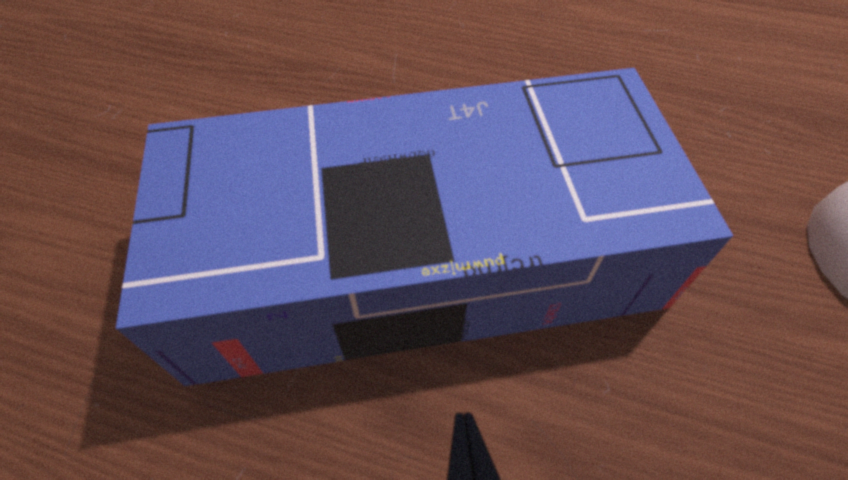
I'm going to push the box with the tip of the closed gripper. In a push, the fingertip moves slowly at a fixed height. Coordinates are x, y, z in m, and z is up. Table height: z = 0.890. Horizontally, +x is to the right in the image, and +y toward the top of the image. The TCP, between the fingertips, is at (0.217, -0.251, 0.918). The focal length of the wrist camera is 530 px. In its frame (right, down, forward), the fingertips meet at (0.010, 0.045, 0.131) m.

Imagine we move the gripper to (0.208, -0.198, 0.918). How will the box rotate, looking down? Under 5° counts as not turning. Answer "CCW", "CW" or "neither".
neither
